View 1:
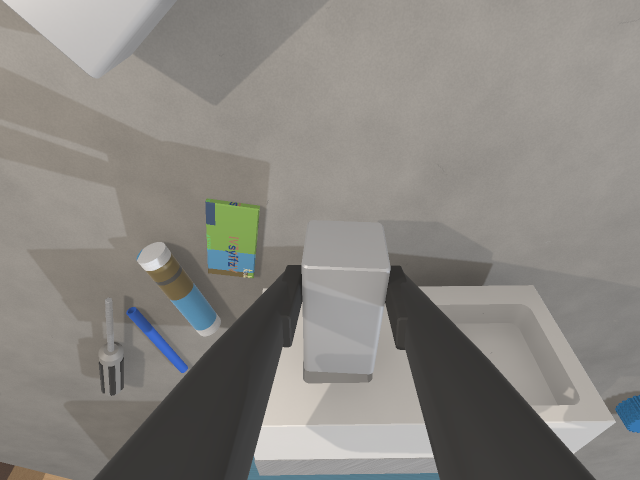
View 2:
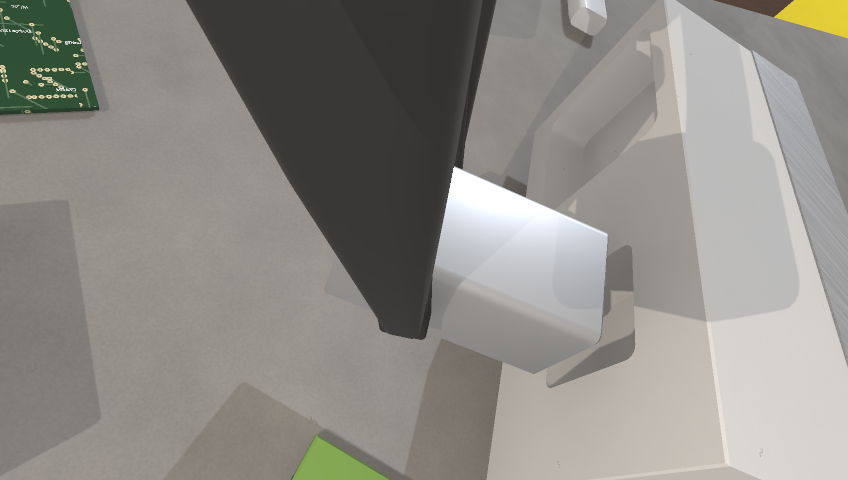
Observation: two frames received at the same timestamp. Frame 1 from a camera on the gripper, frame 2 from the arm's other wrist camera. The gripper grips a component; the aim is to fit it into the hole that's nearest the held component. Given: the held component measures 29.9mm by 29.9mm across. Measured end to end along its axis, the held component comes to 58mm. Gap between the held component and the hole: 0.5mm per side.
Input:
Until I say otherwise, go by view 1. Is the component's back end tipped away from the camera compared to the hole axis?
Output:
yes
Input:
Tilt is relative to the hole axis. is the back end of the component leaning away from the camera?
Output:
yes
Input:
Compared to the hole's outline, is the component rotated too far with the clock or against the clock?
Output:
with
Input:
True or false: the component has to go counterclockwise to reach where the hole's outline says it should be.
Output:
True.
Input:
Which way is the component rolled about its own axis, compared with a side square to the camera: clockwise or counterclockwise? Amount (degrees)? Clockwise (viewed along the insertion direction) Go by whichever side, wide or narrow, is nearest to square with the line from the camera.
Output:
counterclockwise, 3°
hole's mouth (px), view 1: (336, 351)
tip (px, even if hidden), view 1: (338, 344)
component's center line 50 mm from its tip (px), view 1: (344, 259)
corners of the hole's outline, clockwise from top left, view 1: (304, 323), (365, 323), (373, 382), (302, 383)
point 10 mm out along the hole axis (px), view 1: (337, 339)
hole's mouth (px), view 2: (587, 317)
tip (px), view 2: (570, 306)
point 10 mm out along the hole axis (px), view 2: (554, 301)
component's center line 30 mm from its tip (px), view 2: (461, 261)
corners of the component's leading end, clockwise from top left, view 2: (547, 280), (608, 233), (601, 341), (534, 373)
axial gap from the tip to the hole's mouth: 5.2 mm
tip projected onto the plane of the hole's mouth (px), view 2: (587, 314)
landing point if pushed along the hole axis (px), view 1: (338, 351)
